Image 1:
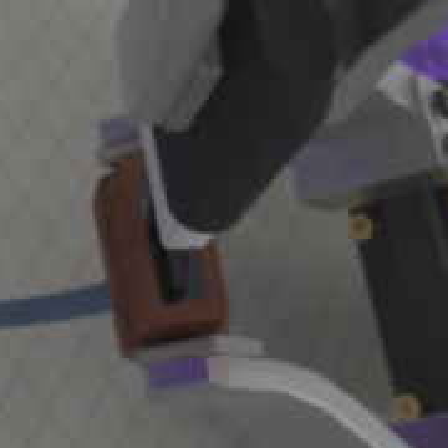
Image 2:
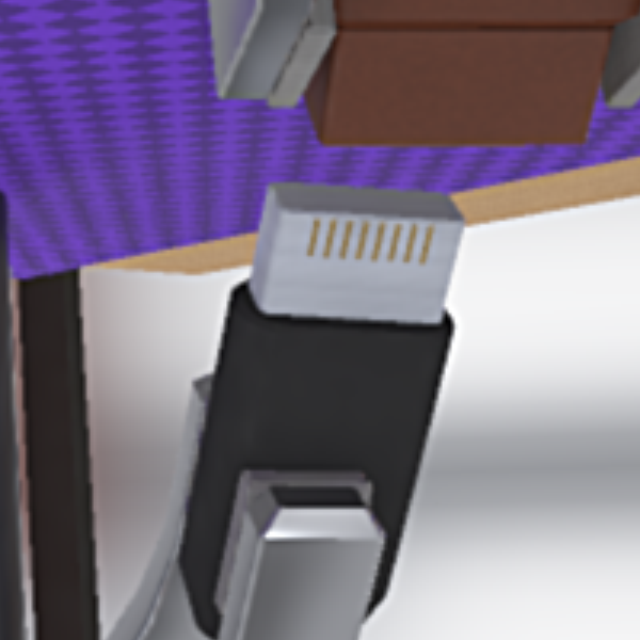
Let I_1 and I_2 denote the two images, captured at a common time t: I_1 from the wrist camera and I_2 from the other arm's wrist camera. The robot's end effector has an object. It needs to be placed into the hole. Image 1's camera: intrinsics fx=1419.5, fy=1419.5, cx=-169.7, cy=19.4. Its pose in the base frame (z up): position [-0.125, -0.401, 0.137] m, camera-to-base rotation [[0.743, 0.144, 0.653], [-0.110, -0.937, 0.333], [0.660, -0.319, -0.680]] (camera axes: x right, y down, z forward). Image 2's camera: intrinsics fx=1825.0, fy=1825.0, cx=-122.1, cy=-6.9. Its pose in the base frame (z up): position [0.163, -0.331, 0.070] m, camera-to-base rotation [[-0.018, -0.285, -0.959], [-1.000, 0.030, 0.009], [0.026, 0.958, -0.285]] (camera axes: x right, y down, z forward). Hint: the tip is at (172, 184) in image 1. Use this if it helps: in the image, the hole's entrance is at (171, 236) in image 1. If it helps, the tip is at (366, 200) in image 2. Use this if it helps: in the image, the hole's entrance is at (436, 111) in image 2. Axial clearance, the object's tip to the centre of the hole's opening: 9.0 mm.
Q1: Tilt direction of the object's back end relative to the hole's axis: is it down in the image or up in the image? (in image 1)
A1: up
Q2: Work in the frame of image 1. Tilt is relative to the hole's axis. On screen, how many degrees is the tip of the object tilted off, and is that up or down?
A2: 7°, down
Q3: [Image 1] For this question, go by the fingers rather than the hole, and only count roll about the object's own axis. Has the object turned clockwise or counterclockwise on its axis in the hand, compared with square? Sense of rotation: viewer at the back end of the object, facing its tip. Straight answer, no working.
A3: counterclockwise
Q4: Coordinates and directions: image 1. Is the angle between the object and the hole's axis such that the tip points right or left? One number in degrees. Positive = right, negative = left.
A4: -8
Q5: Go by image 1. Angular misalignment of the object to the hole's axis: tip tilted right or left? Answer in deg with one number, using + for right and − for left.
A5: -8
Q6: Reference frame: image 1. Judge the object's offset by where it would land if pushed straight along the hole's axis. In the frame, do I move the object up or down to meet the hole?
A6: down
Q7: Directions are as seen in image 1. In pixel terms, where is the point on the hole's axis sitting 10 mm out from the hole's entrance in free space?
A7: (181, 218)
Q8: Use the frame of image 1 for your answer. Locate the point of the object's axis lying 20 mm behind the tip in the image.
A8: (218, 116)
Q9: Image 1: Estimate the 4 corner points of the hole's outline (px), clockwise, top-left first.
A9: (135, 174), (181, 167), (210, 299), (161, 306)
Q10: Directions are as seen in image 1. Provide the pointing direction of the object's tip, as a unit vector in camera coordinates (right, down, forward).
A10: [-0.02, 0.45, 0.89]
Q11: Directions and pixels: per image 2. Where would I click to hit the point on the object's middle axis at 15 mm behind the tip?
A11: (332, 355)
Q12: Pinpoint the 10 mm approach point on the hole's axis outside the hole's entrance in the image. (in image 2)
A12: (417, 211)
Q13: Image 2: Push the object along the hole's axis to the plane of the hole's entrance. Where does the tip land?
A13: (382, 110)
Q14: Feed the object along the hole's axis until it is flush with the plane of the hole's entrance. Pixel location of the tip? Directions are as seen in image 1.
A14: (163, 201)
